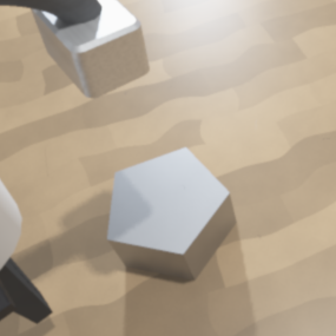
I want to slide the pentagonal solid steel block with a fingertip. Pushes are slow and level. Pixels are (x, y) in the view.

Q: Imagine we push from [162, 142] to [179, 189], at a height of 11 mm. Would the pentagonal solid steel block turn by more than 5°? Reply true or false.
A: true

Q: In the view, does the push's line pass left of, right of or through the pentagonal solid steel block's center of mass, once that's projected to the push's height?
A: Right of it

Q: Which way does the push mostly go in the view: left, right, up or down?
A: down
